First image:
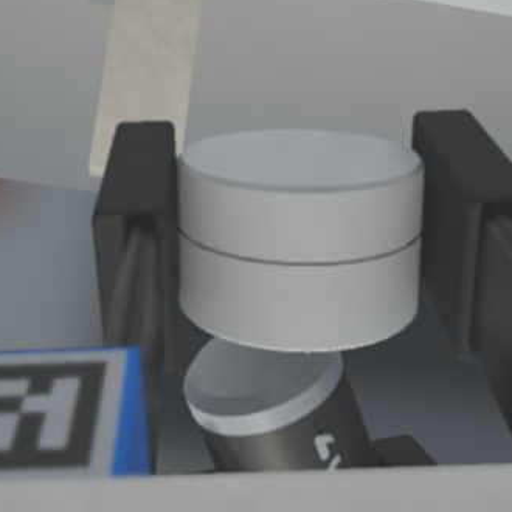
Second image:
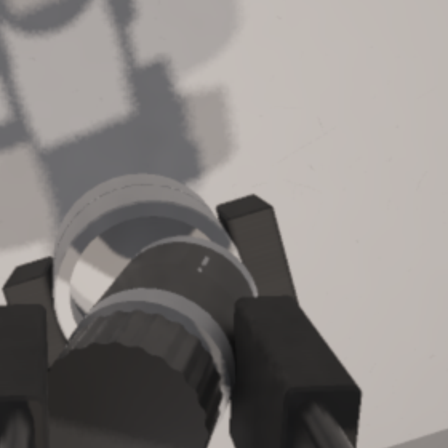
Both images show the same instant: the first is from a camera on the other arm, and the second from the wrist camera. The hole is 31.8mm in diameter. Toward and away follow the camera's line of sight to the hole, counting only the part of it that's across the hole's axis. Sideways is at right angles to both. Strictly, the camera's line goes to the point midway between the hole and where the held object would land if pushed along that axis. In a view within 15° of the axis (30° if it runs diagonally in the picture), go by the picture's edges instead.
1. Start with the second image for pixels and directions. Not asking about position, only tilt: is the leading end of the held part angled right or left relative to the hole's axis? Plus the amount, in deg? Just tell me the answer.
right, 19 degrees

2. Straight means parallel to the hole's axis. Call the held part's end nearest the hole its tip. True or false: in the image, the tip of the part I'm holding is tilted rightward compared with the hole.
True
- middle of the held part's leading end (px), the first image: (255,352)
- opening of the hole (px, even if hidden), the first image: (296,298)
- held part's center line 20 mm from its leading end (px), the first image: (292,449)
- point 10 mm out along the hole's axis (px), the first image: (295,355)
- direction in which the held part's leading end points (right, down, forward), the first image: [-0.33, -0.90, -0.30]
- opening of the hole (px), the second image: (149,294)
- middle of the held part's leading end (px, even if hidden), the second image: (188,300)
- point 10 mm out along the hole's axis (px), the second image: (155,312)
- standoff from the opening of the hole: 9.6 mm
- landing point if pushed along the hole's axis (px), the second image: (181,283)
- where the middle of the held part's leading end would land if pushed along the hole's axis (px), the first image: (255,298)
